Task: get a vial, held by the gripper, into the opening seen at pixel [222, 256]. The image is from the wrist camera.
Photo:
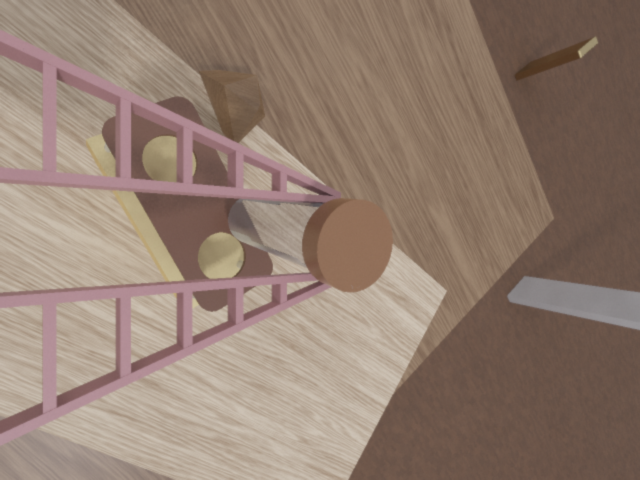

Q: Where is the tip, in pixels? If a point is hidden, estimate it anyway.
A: (250, 219)
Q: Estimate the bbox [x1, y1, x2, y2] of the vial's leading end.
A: [229, 198, 270, 240]
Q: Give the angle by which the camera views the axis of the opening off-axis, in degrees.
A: 18°
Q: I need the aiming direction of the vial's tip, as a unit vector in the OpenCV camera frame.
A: [-0.51, -0.13, 0.85]
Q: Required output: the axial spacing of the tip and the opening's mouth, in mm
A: 13 mm
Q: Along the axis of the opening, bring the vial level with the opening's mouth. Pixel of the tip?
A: (241, 220)
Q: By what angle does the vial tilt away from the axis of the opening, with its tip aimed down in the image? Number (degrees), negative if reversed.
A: -8
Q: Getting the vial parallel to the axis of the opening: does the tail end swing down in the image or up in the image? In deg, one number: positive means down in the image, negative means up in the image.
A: -8
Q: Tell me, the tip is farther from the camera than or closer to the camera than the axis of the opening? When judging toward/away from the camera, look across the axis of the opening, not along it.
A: Farther
